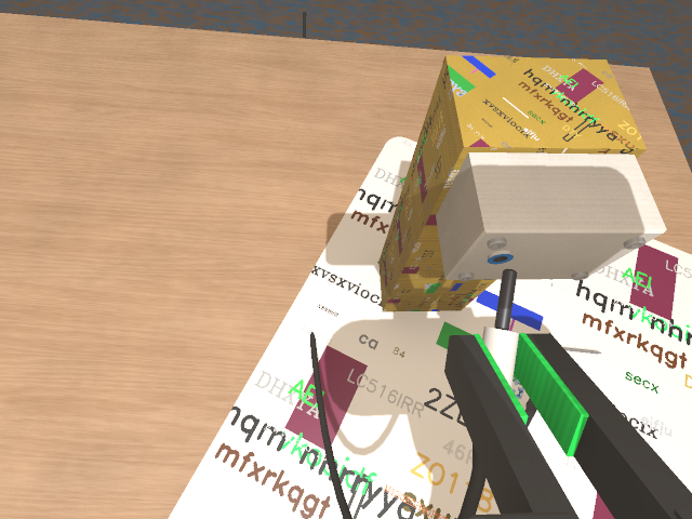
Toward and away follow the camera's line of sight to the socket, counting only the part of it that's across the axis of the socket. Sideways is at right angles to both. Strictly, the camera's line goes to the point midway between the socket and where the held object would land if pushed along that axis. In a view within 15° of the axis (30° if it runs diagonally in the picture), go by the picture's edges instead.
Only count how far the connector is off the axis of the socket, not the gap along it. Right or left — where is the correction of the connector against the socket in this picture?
Left
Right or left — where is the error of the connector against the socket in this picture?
Right
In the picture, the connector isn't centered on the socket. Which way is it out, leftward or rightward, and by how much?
Rightward, 2.0 mm
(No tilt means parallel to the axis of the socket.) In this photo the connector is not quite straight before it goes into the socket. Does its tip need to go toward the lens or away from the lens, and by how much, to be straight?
Away from the lens, 8°
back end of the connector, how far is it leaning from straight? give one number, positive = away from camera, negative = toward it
+8°
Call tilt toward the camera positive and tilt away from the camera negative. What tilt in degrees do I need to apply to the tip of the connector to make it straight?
-8°
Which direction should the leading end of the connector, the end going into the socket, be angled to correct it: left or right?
left
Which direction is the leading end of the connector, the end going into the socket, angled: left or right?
right
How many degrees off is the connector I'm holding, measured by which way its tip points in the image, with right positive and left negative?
19°
